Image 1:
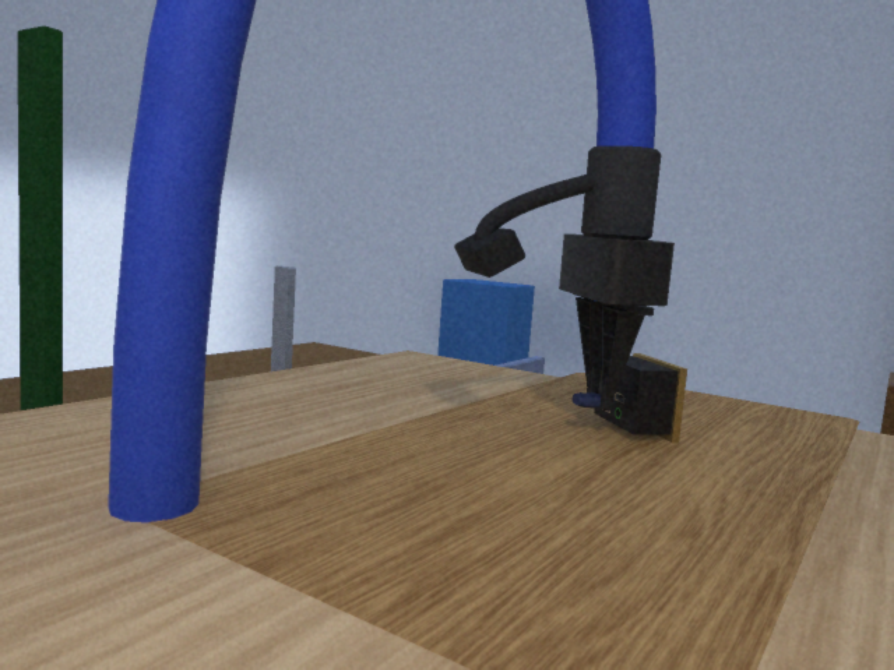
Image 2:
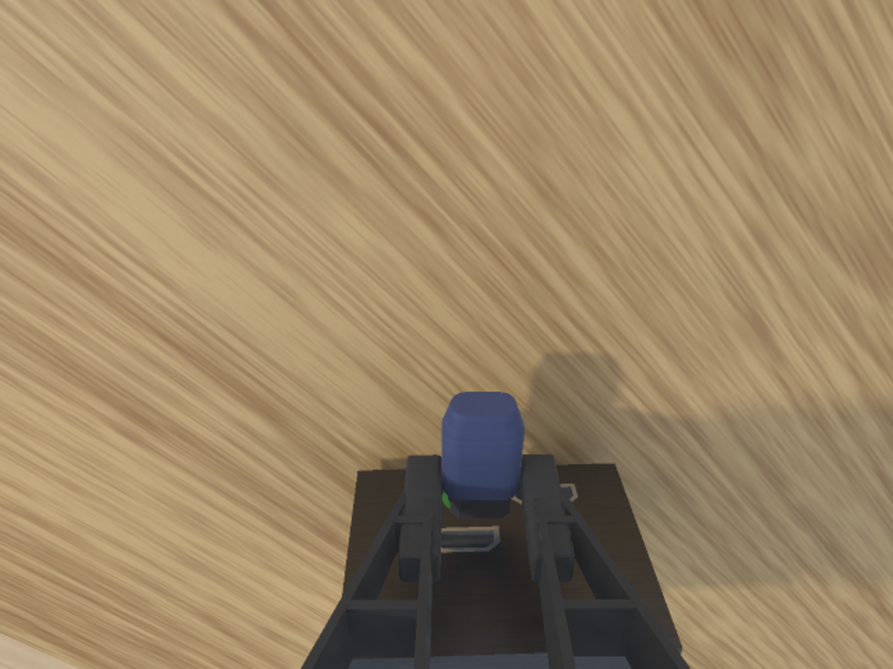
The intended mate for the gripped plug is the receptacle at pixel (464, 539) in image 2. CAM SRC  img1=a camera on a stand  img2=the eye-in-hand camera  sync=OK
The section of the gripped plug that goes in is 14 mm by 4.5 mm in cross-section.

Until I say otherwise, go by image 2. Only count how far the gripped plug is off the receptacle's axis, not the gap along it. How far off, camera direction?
4 mm too far from the camera.
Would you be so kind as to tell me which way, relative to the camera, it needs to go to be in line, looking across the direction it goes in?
Toward the camera
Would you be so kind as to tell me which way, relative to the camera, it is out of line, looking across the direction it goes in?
Away from the camera
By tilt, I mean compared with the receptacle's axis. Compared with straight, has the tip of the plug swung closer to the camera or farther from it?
farther
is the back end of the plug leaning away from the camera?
no
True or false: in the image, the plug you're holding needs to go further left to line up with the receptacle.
True
